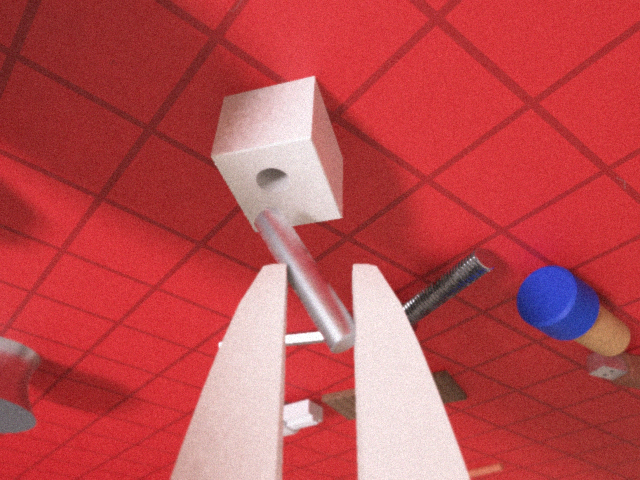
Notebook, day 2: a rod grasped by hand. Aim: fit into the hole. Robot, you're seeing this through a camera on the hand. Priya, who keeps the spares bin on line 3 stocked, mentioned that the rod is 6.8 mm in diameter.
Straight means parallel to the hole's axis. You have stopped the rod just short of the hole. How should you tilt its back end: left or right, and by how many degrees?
Left, 31°
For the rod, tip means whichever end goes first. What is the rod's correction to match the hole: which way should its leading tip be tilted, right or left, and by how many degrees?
Right, 31 degrees
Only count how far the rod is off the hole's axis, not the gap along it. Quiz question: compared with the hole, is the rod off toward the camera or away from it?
Away from it
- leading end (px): [267, 217]
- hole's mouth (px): [273, 180]
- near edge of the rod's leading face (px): [268, 206]
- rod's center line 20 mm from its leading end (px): [311, 286]
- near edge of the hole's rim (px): [274, 168]
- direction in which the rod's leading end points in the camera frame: [-0.49, -0.72, 0.50]
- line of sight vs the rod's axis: 55°
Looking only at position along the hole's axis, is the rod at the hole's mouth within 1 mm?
no
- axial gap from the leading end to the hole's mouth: 5.8 mm
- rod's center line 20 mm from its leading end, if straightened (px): [258, 293]
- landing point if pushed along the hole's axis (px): [269, 198]
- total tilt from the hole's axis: 31°
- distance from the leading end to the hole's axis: 5.7 mm
